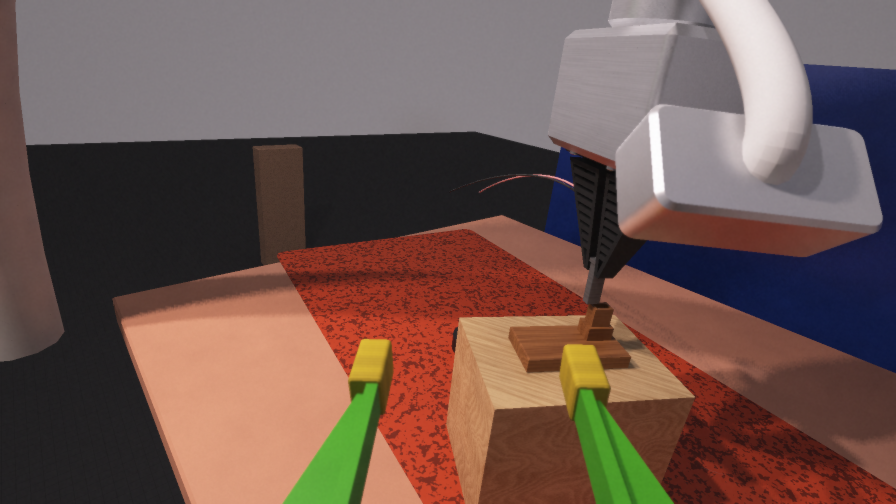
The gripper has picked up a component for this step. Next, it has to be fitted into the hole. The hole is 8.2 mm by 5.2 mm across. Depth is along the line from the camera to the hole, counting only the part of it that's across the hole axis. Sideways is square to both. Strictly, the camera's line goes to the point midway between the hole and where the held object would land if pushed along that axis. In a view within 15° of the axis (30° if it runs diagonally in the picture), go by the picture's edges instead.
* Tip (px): (590,302)
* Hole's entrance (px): (601,305)
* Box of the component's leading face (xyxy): [582, 300, 599, 304]
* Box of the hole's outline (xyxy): [592, 303, 610, 308]
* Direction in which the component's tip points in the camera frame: [-0.10, 0.94, 0.34]
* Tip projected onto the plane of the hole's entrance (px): (590,305)
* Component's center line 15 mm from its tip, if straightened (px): (596,278)
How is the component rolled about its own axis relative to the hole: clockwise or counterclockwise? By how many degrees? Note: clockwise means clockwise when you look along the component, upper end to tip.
Unclear from this view: somewhere between 9° clockwise and 23° counterclockwise. I'd look again from closer, or from another side.
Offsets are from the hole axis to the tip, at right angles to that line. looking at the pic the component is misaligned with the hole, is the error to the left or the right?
to the left
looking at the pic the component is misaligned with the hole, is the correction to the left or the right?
to the right
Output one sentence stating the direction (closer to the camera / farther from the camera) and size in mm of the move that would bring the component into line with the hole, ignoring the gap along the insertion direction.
Move it 2.8 mm farther from the camera.
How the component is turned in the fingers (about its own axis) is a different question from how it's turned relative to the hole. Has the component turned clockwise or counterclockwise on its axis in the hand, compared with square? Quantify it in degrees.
Unclear from this view: probably between 6° clockwise and 25° counterclockwise. A closer look or another angle would help.
